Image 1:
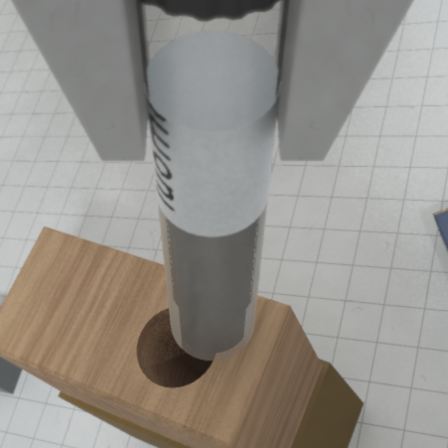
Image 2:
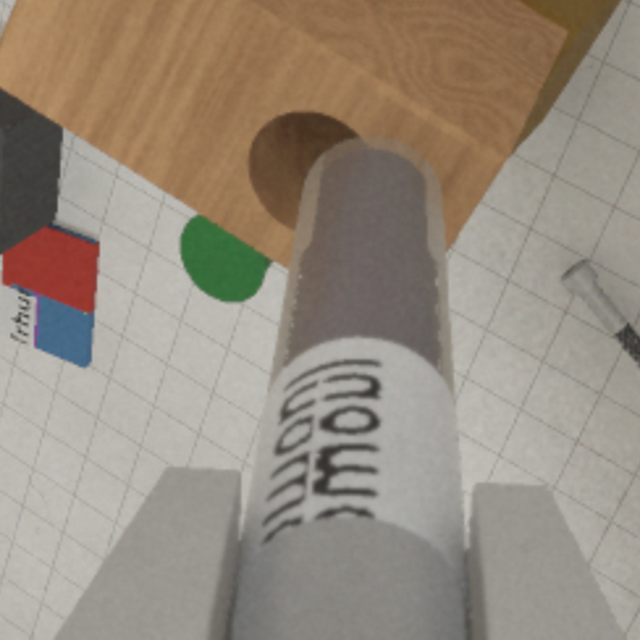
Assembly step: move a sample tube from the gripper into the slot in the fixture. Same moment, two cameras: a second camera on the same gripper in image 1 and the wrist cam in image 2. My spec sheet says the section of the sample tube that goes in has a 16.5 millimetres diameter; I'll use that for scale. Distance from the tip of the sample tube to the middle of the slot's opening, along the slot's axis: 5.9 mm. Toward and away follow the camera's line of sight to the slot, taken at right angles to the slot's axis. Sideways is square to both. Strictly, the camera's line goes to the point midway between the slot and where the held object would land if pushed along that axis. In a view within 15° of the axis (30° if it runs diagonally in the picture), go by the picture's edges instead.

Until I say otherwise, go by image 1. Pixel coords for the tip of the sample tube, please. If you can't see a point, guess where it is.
(212, 323)
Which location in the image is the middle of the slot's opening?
(176, 345)
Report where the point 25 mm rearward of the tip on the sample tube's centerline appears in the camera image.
(212, 261)
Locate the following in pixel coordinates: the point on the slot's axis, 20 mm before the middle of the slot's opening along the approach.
(142, 312)
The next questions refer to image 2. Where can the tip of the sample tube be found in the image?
(372, 198)
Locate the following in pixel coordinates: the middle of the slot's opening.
(313, 175)
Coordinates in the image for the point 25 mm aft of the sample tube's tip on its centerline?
(366, 300)
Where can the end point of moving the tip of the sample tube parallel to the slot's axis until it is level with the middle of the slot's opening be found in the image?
(386, 176)
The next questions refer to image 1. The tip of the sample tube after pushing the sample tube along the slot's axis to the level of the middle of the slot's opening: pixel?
(220, 333)
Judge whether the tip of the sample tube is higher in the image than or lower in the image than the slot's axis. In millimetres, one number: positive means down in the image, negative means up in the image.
-1.9
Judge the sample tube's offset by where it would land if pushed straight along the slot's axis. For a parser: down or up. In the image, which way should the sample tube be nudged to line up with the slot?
down
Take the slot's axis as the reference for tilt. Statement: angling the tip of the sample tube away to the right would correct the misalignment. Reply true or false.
true
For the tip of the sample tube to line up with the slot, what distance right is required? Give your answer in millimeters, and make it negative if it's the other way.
-9.4
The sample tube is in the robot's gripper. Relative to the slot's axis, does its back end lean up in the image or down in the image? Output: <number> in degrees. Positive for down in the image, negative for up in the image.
-5
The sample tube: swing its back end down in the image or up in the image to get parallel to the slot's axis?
down
